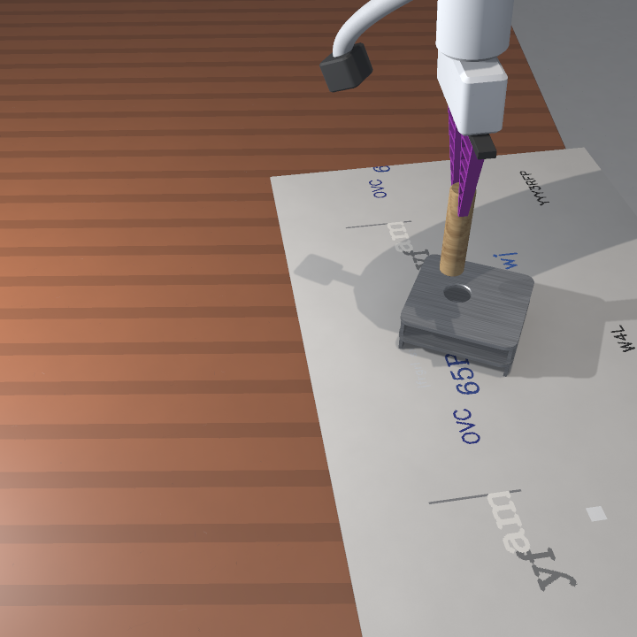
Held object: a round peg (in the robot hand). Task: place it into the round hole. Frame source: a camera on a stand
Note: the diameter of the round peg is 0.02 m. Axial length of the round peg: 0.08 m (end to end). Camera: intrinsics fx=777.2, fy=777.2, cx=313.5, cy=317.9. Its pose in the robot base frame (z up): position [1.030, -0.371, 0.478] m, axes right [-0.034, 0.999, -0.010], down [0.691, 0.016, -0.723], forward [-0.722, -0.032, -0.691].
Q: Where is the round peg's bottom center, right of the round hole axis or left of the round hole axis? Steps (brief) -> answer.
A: Bottom at (451, 269), round hole at (457, 292)
Gap along the axis ≈ 26.9 mm
Pushed straight in, it lands at (447, 293)
Its miss has a component of 9.5 px left
Scale that way ≈ 1.19 px/mm
Offset = 9.5 / 1.19 = 8.0 mm
Final answer: Left

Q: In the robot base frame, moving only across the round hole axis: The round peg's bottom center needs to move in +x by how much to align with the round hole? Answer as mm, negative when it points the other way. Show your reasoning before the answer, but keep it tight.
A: Move right ≈ 8.0 mm, along [0.19, 0.98, 0.00]
Move away from the camera ≈ 3.0 mm, along [-0.98, 0.19, 0.00]
x: 8.0 × 0.19 + 3.0 × -0.98 = -1.4 mm
Final answer: -1.4

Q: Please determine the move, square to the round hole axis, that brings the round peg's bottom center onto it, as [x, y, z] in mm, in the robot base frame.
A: [-1.4, 8.4, 0.0]

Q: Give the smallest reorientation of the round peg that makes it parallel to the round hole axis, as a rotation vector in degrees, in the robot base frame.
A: [0, 0, 0]

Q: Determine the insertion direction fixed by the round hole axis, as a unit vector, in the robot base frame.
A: [0.00, 0.00, -1.00]

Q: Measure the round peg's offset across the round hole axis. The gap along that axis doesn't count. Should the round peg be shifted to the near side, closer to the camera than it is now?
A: No

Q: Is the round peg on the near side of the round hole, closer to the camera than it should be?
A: Yes

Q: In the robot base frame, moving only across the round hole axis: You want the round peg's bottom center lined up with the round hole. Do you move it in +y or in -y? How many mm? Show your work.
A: Move right ≈ 8.0 mm, along [0.19, 0.98, 0.00]
Move away from the camera ≈ 3.0 mm, along [-0.98, 0.19, 0.00]
y: 8.0 × 0.98 + 3.0 × 0.19 = 8.4 mm
Final answer: +y, 8.4 mm
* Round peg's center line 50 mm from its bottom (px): (458, 220)
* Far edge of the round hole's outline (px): (458, 284)
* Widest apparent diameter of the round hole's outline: 27 px
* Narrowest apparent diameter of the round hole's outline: 17 px
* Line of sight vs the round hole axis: 49 deg
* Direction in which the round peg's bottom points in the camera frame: [0.01, 0.72, 0.69]
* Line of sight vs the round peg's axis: 50 deg
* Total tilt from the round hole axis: 0 deg
